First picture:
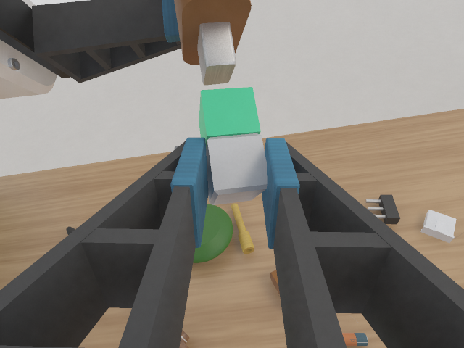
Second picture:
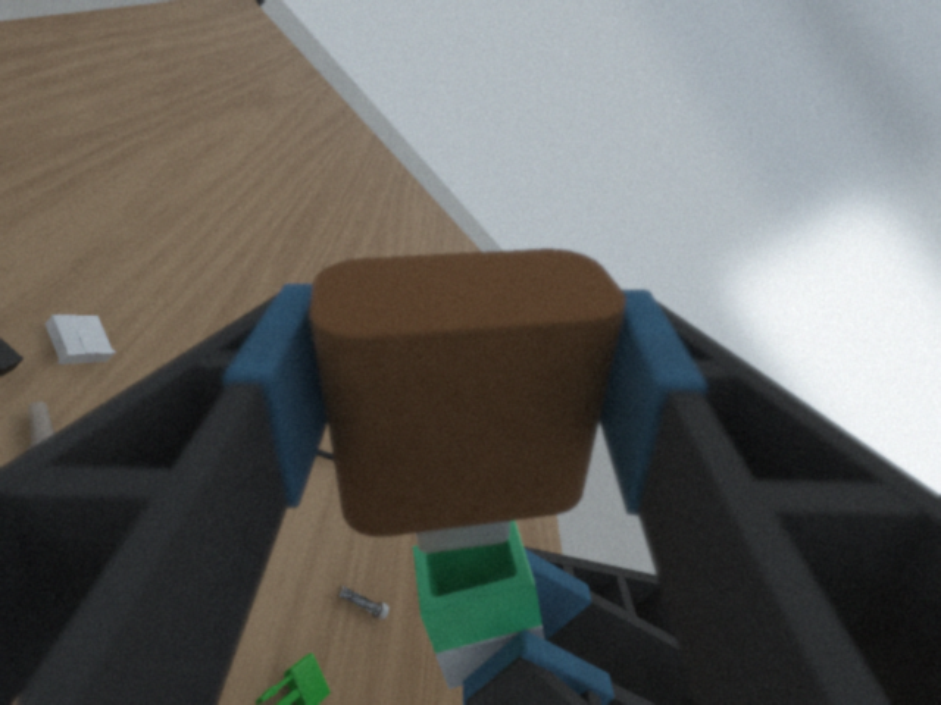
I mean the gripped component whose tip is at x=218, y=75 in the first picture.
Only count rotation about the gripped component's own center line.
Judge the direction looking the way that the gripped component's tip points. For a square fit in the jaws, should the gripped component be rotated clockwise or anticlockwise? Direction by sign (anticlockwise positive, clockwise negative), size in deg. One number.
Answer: -11

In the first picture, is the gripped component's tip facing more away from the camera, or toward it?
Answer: Toward

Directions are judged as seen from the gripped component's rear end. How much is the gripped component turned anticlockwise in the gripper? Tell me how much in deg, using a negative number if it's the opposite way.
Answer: +11

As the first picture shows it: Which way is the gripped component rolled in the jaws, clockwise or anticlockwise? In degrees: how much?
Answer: Clockwise, 11°
